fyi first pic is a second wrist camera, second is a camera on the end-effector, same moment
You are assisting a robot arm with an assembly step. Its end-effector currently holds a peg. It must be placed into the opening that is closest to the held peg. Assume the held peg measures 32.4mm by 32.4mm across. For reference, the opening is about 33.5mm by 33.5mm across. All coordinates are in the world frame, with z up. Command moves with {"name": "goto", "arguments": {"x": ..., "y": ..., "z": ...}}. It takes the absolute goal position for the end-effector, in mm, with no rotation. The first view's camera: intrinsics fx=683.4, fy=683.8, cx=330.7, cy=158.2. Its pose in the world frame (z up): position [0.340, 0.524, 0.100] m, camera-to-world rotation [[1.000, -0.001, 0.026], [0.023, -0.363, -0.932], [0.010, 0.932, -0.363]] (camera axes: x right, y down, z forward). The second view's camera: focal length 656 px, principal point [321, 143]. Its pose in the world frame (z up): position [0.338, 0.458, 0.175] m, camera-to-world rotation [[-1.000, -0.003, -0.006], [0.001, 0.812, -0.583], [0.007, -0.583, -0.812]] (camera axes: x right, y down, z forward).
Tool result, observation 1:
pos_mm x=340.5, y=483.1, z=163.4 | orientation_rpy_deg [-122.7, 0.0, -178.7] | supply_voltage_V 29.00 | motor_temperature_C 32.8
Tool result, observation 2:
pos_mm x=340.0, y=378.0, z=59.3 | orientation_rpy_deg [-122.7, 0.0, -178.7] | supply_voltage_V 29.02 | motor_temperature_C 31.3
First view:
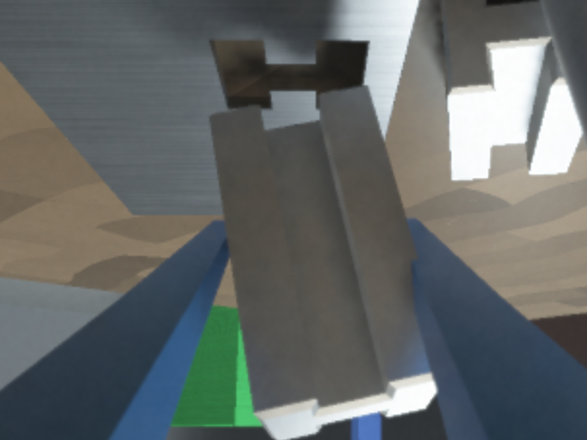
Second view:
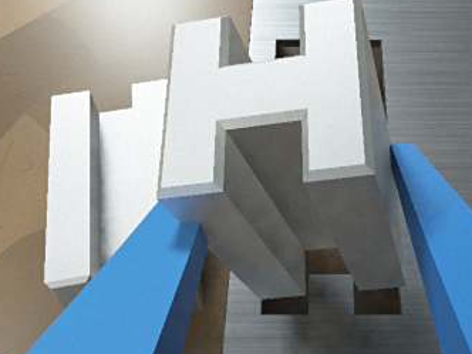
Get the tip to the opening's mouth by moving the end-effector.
{"name": "goto", "arguments": {"x": 339.6, "y": 377.0, "z": 44.3}}
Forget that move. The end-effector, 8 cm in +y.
{"name": "goto", "arguments": {"x": 340.0, "y": 458.0, "z": 59.3}}
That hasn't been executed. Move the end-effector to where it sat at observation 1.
{"name": "goto", "arguments": {"x": 340.5, "y": 483.1, "z": 163.4}}
